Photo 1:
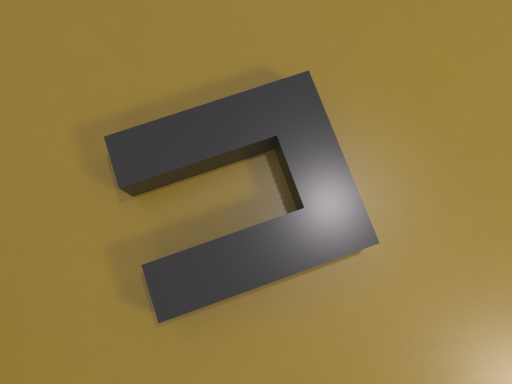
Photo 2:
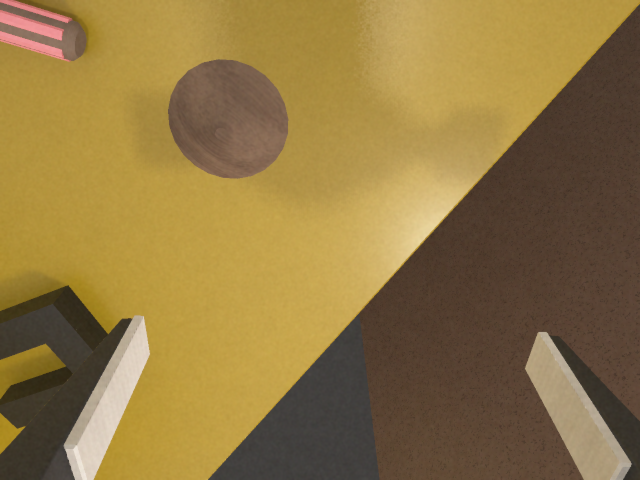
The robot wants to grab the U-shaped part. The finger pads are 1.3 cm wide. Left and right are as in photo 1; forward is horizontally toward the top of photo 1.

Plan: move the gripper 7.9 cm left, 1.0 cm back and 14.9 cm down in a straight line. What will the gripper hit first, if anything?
Nothing
